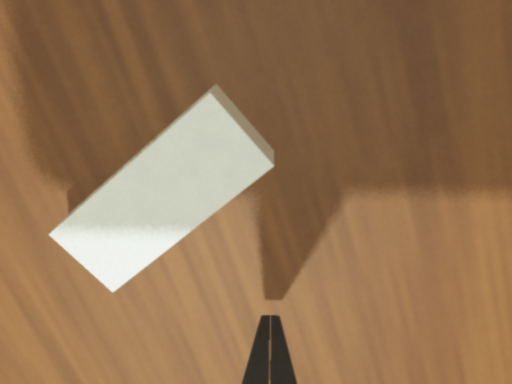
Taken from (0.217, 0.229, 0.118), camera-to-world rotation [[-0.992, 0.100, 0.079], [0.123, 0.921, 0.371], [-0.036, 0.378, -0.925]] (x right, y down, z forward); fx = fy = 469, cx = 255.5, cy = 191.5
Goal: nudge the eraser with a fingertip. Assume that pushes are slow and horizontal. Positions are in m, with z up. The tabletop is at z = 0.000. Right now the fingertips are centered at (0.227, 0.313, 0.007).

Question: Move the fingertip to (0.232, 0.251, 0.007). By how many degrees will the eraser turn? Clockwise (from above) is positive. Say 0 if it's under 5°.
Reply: -31
